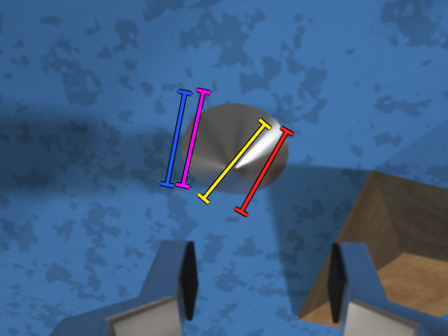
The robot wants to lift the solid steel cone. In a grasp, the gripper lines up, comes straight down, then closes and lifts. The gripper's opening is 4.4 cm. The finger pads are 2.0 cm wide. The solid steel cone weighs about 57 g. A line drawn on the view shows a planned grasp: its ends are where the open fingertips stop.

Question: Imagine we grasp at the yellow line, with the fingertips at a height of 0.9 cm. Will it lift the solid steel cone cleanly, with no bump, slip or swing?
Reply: No
